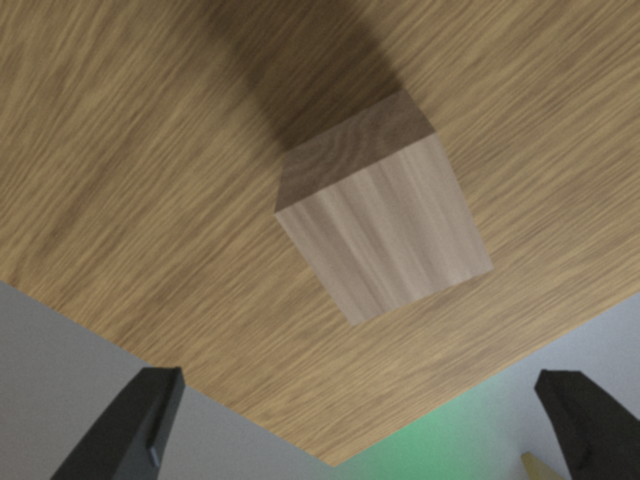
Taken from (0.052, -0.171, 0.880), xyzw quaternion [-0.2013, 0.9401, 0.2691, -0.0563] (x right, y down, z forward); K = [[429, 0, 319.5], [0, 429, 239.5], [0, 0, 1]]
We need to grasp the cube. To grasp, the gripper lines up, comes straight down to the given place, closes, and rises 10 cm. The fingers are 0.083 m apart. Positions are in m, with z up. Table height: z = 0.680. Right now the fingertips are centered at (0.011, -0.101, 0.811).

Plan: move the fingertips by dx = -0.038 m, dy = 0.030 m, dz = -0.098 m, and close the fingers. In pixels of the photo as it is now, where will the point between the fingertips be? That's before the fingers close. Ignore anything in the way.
(387, 275)

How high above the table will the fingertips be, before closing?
0.033 m

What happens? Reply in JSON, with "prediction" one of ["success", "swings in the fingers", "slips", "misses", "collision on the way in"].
{"prediction": "slips"}
